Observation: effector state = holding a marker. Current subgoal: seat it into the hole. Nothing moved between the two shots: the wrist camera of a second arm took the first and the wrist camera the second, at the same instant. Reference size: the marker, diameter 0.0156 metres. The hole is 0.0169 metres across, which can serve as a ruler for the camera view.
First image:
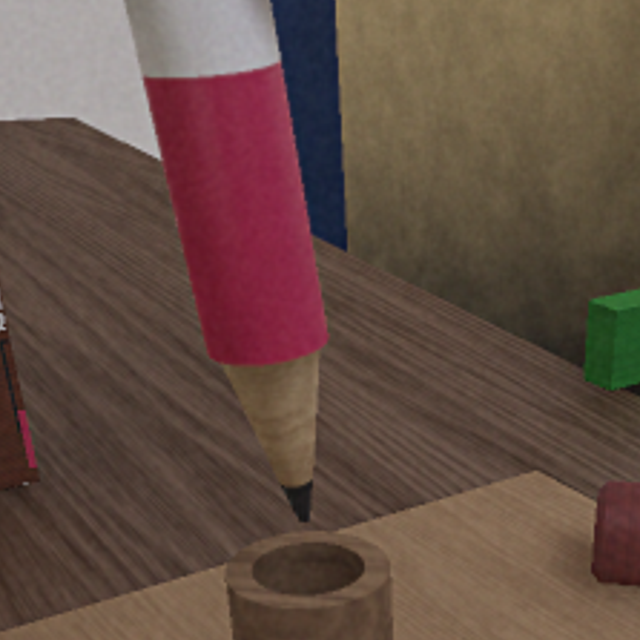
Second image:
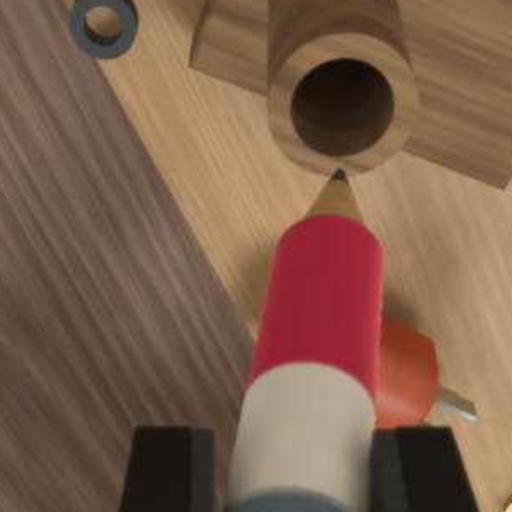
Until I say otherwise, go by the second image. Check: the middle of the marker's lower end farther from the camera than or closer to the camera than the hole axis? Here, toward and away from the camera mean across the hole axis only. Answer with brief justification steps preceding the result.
The second image: leading end at (340, 173), hole at (342, 109)
The first image: leading end at (304, 520), hole at (308, 567)
Let g be the gap along the axis, d the offset away from the second image's camera, and s the offset to the right in the second image
s ≈ -1.3 mm
In the second image it looks 9.5 mm out along the axis: 0.43 g + 0.9 d + 0.01 s = 9.5
In the first image it looks 6.8 mm out along the axis: 0.88 g - 0.46 d + 0.1 s = 6.8
Solving: g = 10.7 mm, d = 5.4 mm
Answer: farther
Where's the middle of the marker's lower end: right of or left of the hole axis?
left
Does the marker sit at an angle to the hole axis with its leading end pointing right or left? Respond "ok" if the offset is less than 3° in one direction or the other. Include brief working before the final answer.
Leading end at (340, 173)
50 mm back along its center line: (313, 372)
If it were straight, that would be at (358, 373)
The difference has a component of 44.1 px left
At about 8.13 px/mm, that's 44.1 / 8.13 = 5.4 mm
Its rear end leans asin(5.4 / 50) = 6° that way, so its leading end points right
Answer: right
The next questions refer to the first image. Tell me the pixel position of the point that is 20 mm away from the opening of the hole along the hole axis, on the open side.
(298, 443)
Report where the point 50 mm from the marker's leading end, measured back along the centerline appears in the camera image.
(226, 141)
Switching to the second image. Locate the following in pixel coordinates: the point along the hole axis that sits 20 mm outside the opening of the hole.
(348, 169)
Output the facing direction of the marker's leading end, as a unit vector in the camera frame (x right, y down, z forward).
[0.15, -0.69, 0.71]
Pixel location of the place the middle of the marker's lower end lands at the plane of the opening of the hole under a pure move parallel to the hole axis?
(337, 141)
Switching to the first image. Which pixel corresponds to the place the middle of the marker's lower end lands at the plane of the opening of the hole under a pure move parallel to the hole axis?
(309, 585)
